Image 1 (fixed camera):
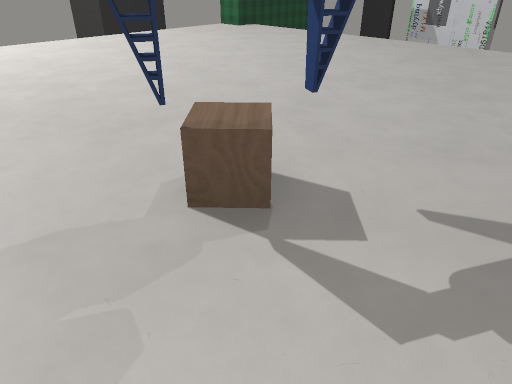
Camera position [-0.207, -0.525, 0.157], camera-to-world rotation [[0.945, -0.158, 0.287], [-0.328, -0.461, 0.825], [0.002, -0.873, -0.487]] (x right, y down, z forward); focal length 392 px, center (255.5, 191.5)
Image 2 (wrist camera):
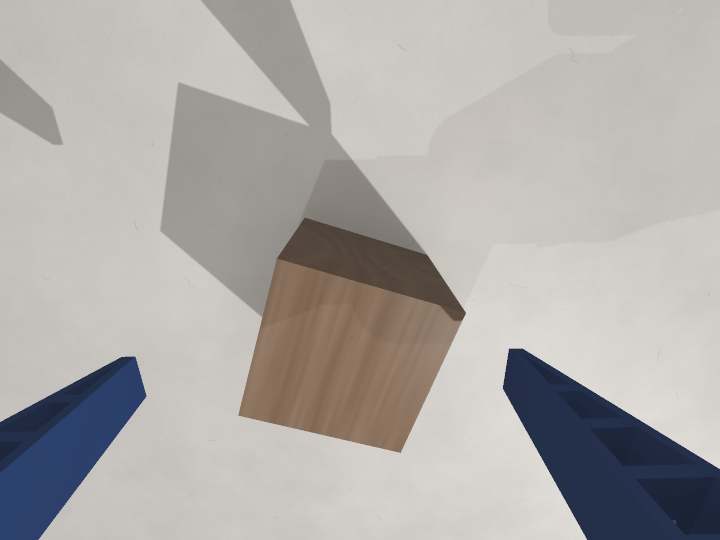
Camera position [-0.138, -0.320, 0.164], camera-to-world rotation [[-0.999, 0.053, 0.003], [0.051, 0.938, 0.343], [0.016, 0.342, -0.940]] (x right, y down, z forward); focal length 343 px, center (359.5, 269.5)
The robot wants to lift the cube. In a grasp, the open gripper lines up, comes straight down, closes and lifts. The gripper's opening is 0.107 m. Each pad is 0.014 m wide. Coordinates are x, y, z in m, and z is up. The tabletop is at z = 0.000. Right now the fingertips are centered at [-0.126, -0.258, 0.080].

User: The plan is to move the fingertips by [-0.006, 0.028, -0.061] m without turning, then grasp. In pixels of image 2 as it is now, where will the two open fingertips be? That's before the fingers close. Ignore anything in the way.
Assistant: [241, 345] and [460, 340]

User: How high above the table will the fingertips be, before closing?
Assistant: 0.019 m

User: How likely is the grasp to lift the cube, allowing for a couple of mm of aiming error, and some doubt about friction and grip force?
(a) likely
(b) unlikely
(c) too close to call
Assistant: a

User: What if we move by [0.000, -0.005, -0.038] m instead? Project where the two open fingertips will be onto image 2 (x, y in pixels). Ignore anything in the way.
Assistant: [194, 305] and [467, 299]

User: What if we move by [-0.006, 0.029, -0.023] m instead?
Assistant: [210, 400] and [488, 394]
